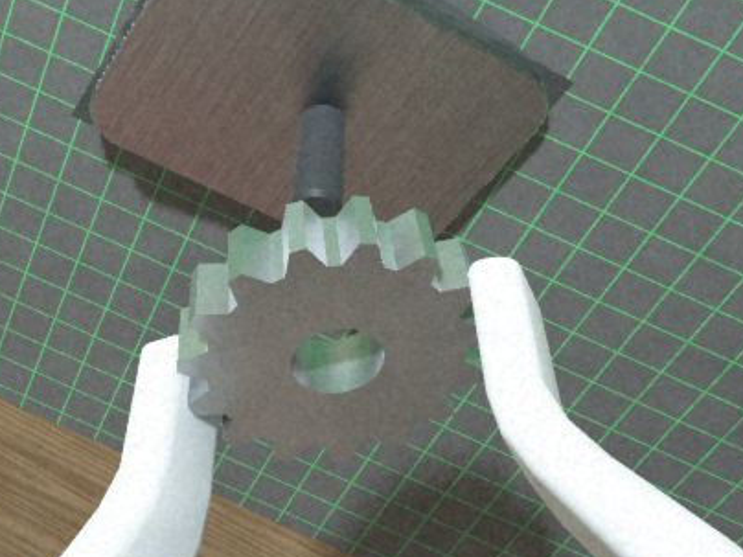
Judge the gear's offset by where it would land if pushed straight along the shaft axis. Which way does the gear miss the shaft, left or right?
right
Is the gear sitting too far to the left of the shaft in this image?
No
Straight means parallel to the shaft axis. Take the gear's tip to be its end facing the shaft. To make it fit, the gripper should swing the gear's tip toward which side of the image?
Right
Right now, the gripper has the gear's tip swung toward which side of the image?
Left
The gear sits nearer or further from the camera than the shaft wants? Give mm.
Nearer, 14.4 mm.
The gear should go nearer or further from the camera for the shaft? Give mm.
Further, 14.4 mm.
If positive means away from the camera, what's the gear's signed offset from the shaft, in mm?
-14.4 mm
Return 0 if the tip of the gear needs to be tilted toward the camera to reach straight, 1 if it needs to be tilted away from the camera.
0
